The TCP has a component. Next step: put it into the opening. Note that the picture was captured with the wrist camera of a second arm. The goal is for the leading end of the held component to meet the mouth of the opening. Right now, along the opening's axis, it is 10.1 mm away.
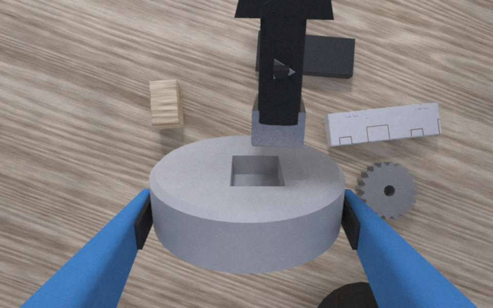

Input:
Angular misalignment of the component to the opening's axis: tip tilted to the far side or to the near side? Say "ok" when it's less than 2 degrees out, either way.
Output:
ok
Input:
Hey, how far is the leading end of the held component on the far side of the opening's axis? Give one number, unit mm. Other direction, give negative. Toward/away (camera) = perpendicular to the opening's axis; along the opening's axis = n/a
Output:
0.9
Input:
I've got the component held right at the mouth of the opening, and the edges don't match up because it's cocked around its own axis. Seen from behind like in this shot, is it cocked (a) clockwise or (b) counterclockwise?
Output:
a
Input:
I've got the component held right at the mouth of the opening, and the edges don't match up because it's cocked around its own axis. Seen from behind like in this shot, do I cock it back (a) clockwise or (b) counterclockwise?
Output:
b
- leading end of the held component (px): [277, 135]
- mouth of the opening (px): [256, 169]
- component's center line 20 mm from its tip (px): [281, 62]
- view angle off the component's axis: 72 degrees
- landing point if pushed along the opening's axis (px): [276, 168]
